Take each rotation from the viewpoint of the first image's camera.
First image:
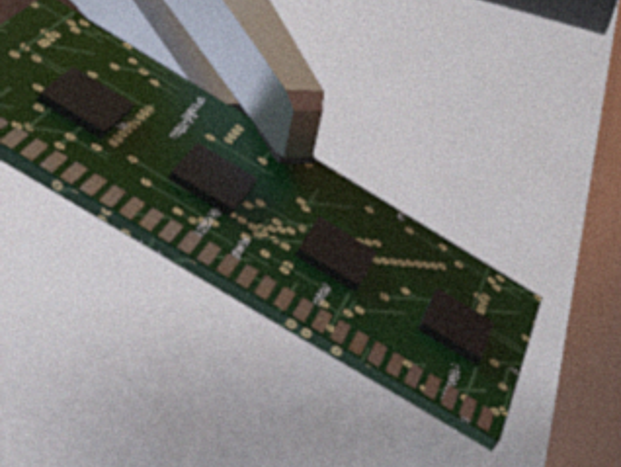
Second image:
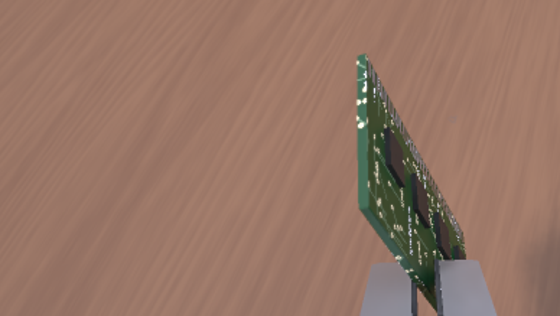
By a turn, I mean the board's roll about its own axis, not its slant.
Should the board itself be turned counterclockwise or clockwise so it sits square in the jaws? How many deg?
Counterclockwise, 16°
